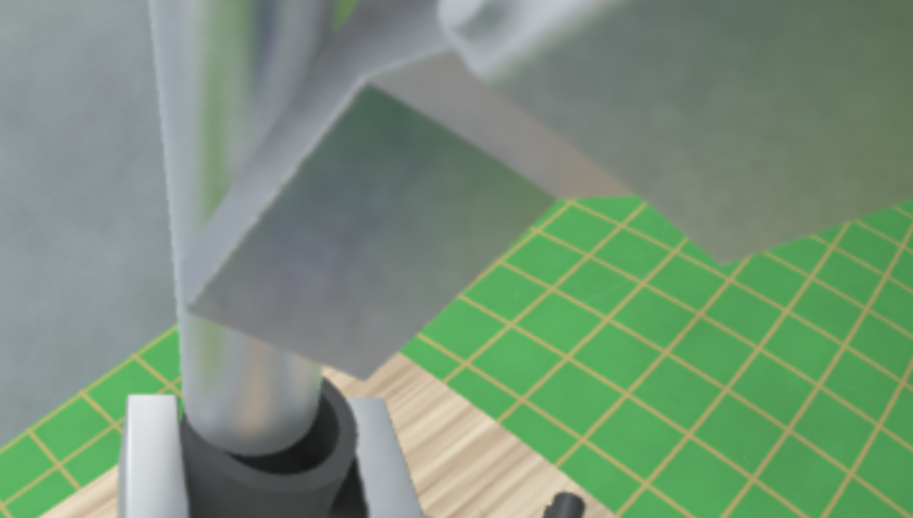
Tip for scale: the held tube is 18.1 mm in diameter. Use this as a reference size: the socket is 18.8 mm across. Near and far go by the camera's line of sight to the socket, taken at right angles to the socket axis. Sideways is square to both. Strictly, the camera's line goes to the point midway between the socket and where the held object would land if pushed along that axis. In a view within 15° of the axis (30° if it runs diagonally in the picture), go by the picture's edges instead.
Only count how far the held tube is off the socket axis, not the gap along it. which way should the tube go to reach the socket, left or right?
right

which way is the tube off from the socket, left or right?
left

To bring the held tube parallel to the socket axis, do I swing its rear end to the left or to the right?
Right

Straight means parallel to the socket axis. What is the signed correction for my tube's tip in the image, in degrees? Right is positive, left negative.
-8°

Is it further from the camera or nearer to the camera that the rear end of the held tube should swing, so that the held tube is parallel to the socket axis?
Further

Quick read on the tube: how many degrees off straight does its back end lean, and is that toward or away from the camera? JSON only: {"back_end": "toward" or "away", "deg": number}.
{"back_end": "toward", "deg": 7}

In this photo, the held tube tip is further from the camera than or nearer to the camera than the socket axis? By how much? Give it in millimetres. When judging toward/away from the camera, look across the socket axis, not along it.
Further, 1 mm
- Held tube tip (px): (250, 398)
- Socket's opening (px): (273, 418)
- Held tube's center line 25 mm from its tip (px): (255, 263)
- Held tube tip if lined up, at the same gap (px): (275, 409)
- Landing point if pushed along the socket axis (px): (247, 407)
